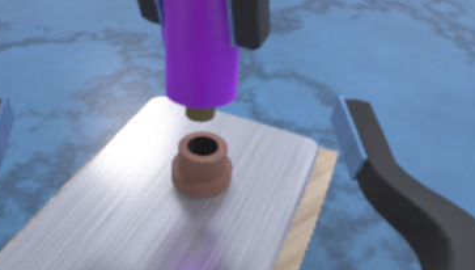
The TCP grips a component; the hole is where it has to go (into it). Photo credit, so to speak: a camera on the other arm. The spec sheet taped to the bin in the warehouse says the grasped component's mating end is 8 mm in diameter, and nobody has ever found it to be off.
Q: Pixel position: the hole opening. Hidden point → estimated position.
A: (202, 145)

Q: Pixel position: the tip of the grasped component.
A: (200, 115)

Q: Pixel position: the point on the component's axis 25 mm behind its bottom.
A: (202, 24)

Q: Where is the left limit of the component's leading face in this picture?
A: (185, 114)

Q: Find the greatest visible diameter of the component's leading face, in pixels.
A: 28 px

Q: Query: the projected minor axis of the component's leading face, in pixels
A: 13 px

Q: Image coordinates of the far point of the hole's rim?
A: (203, 135)

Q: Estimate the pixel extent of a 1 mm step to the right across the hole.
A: 3.5

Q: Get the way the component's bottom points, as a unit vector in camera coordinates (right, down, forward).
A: [0.01, 0.86, 0.50]

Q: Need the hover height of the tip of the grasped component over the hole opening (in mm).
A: 12 mm

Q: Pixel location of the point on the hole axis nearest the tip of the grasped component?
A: (204, 111)

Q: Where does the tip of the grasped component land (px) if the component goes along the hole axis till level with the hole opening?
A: (199, 149)

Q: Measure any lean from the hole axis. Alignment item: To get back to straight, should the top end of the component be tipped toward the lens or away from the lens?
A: The top end should be tipped 8° toward the lens.

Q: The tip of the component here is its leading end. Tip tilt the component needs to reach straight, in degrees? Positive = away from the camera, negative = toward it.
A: +8°
